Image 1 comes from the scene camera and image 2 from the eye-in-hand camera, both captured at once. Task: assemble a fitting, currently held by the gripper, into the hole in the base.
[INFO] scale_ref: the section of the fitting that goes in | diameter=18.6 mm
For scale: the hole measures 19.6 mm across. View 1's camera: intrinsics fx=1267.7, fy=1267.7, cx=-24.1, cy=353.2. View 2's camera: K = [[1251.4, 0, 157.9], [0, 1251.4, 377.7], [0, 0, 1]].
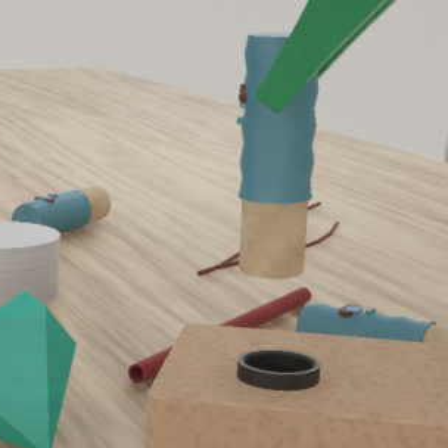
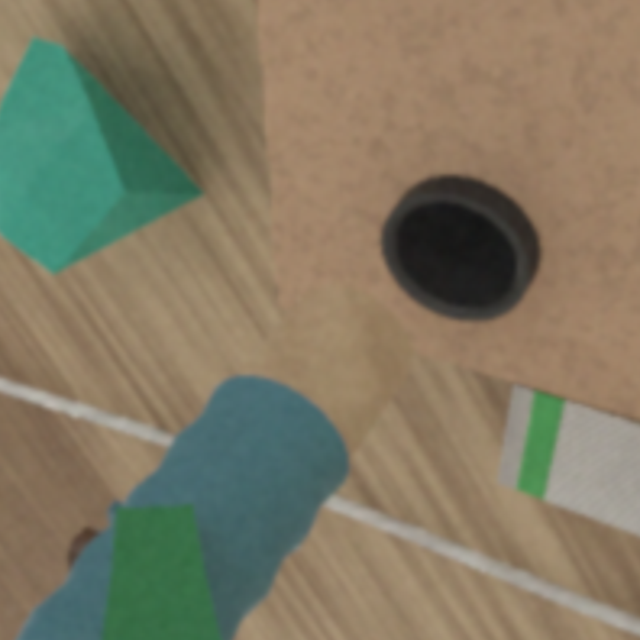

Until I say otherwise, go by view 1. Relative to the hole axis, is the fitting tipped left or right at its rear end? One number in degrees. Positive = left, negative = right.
1

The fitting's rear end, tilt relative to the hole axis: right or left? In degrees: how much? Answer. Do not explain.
1° left

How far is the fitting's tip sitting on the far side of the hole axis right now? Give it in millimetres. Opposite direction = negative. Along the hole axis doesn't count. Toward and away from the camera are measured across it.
4.1
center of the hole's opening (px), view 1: (278, 361)
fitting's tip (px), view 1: (271, 271)
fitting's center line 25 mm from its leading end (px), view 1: (275, 186)
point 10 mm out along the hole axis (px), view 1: (281, 328)
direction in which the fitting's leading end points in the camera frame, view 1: [0.02, 0.95, 0.30]
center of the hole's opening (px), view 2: (452, 259)
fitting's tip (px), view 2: (353, 336)
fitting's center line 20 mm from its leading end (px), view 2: (284, 427)
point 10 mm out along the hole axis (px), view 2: (426, 298)
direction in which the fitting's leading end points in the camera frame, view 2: [0.54, -0.62, 0.57]
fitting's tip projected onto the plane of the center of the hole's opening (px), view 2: (426, 233)
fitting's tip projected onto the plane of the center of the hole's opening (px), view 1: (265, 356)
